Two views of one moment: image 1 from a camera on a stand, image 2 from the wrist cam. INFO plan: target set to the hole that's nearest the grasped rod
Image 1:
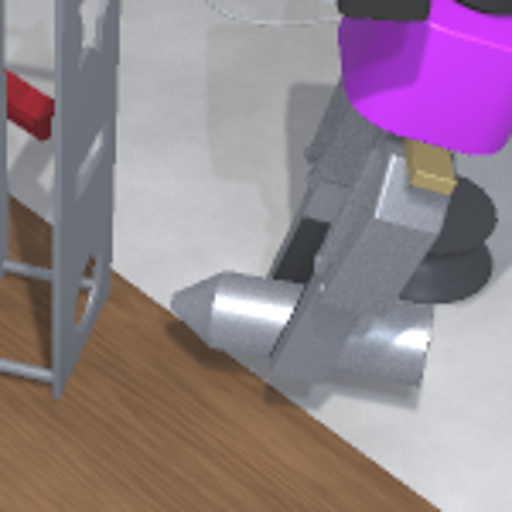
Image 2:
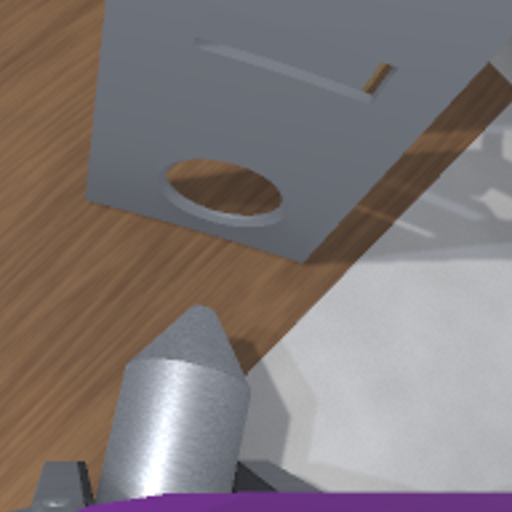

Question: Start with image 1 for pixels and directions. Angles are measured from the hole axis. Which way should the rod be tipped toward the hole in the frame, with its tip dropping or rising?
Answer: rising
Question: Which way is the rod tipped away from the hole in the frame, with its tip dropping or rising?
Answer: dropping
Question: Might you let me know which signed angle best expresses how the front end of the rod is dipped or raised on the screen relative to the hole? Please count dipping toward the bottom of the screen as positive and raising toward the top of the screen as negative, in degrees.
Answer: +2°
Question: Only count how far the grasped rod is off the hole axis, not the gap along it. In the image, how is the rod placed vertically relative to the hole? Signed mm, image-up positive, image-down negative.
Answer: +3.3 mm
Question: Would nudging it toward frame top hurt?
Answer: Yes
